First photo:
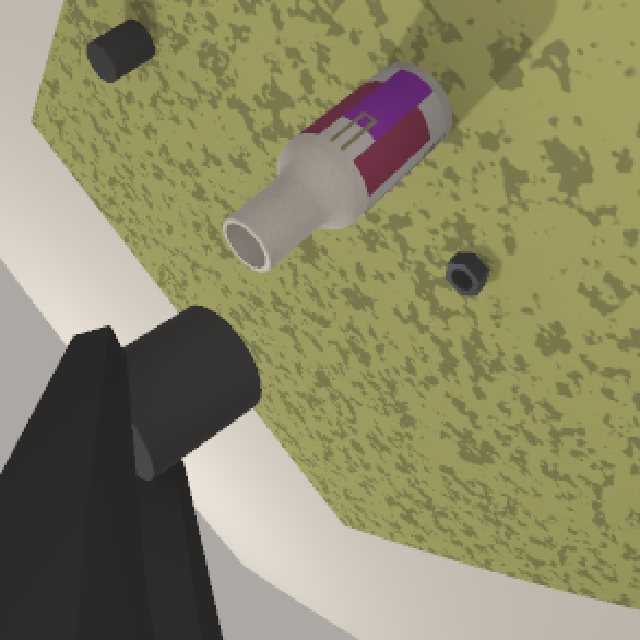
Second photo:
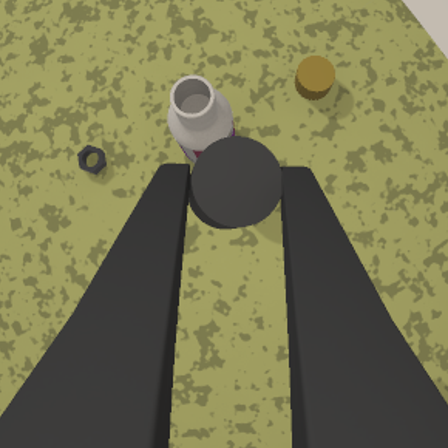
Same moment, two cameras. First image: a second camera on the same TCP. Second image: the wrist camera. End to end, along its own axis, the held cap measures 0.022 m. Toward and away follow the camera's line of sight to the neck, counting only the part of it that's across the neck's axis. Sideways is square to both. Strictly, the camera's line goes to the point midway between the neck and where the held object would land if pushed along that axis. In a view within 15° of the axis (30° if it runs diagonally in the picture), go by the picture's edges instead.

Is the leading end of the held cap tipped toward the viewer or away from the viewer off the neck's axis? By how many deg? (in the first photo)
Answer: Away, 7.2°
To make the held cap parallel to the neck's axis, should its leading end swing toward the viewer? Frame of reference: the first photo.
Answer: Yes
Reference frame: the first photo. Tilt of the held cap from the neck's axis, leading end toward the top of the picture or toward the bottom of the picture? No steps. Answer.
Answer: Down
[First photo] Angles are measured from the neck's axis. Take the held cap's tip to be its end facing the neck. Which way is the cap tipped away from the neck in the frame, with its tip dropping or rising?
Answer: dropping
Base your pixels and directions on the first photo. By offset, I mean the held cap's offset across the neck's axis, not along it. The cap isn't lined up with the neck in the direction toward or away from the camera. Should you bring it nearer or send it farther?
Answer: Farther
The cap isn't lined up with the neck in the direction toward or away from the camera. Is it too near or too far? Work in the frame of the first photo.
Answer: Too near
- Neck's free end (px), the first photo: [245, 246]
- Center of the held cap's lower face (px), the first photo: [221, 356]
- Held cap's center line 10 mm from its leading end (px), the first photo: [175, 387]
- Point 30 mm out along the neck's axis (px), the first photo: [152, 322]
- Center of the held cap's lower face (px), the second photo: [225, 191]
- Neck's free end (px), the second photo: [192, 95]
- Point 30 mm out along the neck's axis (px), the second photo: [180, 64]
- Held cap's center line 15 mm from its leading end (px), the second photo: [233, 184]
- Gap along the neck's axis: 35 mm
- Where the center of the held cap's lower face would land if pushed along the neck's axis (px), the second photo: [230, 203]
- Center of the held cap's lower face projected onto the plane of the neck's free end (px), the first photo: [351, 238]
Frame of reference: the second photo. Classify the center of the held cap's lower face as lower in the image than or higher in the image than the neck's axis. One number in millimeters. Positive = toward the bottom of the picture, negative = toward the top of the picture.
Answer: 38
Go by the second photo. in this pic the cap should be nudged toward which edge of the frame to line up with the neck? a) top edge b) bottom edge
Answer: a
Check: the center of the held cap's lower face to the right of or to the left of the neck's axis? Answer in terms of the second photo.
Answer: Right
